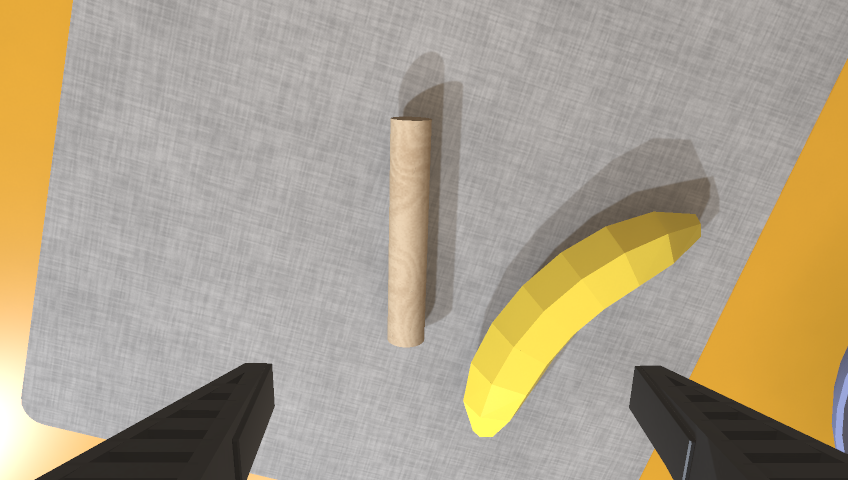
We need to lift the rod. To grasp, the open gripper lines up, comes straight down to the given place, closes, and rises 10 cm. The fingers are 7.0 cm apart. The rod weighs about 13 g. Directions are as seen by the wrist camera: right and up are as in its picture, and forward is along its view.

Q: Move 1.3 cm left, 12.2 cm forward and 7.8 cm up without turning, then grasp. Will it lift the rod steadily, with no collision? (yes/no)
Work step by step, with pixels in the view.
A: Open fingertips: [320, 116] and [493, 119]
Their height above the table: 0.9 cm
Way in: clear.
The fingers overlap it by 0.8 cm from their tips.
Width at the pads: 1.5 cm
Once gripped, the pads press on it about 5° from head-on.
Weight: about 13 g
Center of mass: [408, 235], 4.8 cm horizontally from the middle of where it's gripped
The pads can hold that.
Answer: yes
